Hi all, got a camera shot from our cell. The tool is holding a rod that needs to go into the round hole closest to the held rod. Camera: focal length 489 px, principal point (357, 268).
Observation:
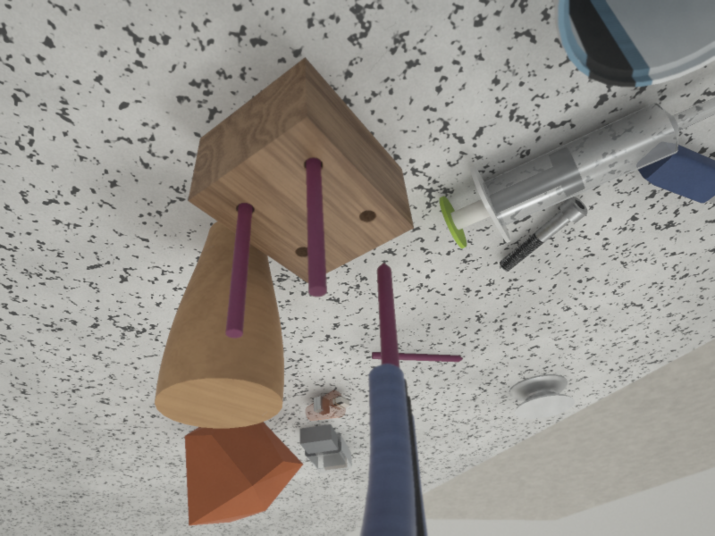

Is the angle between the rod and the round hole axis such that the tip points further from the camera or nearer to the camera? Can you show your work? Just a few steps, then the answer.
If it were straight, the rod would be seen about 52° from end-on
It's seen about 38° from end-on
Its back end leans 52 - 38 = 14° nearer to the camera, so its tip points further from the camera
So: Further

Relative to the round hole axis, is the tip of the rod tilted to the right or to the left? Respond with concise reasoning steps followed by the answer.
Tip at (383, 265)
30 mm back along its center line: (389, 343)
If it were straight, that would be at (397, 360)
The difference has a component of 6.0 px to the left
At about 4.15 px/mm, that's 6.0 / 4.15 = 1.4 mm
Its back end leans asin(1.4 / 30) = 3° that way, so its tip points to the right
So: Right
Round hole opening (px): (367, 216)
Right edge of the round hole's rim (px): (375, 215)
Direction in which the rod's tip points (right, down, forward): [0.00, -0.62, 0.78]
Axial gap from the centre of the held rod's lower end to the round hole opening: 19.8 mm
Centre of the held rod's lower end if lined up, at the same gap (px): (374, 266)
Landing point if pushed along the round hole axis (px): (376, 215)
